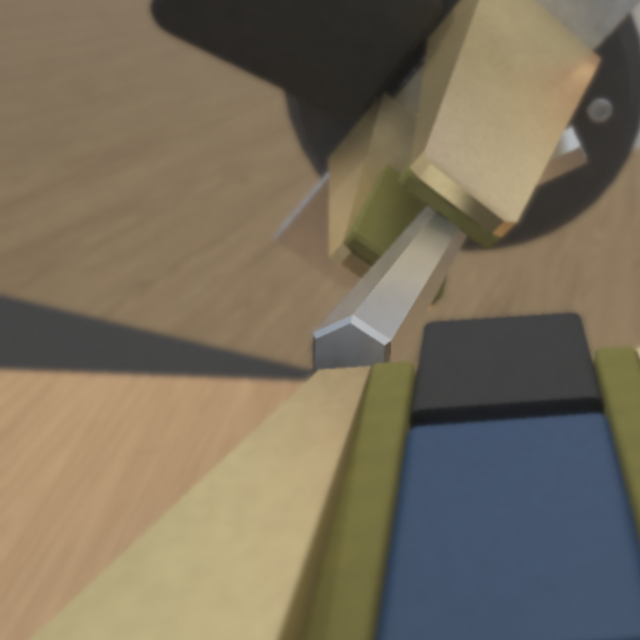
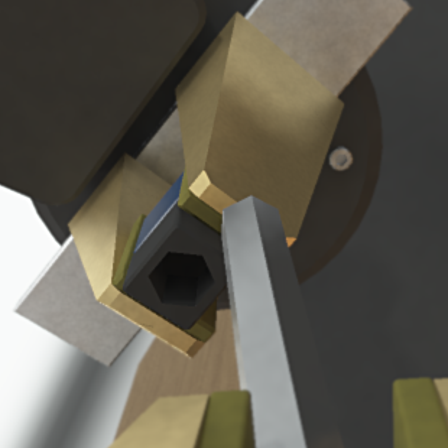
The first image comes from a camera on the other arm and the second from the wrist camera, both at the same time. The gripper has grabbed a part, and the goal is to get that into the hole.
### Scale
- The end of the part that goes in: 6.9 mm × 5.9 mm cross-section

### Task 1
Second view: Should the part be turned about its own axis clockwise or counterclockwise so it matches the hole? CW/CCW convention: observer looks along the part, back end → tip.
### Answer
counterclockwise
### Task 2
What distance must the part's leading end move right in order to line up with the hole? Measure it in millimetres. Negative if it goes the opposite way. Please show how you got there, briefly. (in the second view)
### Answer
Tip at [249, 221], hole at [182, 279]
Gap along the axis ≈ 3.8 mm
Pushed straight in, it lands at [248, 209]
Its miss has a component of 63.9 px right
Scale that way ≈ 8.78 px/mm
Offset = 63.9 / 8.78 = 7.3 mm
So: -7.3
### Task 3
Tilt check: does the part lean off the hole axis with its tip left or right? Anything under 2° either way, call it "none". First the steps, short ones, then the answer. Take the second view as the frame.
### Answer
Tip at [249, 221]
30 mm back along its center line: [291, 435]
If it were straight, that would be at [265, 374]
The difference has a component of 31.5 px right
At about 14.38 px/mm, that's 31.5 / 14.38 = 2.2 mm
Its back end leans asin(2.2 / 30) = 4° that way, so its tip points left
So: left
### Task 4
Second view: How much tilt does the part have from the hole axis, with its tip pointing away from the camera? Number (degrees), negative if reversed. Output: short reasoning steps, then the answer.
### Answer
Tip at [249, 221]
30 mm back along its center line: [291, 435]
If it were straight, that would be at [265, 374]
The difference has a component of 67.5 px away from the camera
At about 12.19 px/mm, that's 67.5 / 12.19 = 5.5 mm
Its back end leans asin(5.5 / 30) = 11° that way, so its tip points towards the camera
So: -11
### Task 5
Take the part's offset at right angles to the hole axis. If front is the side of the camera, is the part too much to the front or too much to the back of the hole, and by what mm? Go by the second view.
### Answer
Too much to the front, 9.0 mm.
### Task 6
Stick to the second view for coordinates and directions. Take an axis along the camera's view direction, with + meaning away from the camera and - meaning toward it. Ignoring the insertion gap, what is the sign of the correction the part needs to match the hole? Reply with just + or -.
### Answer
+
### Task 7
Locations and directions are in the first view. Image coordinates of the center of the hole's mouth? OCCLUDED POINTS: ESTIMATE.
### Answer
[505, 373]
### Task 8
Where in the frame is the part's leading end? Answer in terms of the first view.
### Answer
[349, 360]
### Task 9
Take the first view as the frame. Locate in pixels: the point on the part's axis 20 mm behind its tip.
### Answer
[409, 274]
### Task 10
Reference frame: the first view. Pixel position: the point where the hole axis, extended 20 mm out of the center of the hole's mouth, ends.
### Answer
[499, 248]
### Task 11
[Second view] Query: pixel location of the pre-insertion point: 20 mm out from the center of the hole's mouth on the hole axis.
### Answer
[169, 375]
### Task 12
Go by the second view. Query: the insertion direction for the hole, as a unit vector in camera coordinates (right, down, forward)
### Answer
[-0.17, -0.34, 0.92]
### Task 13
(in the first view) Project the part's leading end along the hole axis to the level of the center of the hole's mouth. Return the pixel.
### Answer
[338, 393]
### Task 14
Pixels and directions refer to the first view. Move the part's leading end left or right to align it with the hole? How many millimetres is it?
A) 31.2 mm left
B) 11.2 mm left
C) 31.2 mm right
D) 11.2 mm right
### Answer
D
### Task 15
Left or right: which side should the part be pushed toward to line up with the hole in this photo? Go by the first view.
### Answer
right
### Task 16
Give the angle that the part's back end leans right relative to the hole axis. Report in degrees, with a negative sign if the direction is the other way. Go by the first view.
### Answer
+8
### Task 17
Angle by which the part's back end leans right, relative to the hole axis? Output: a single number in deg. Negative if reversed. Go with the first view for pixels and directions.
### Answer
+8
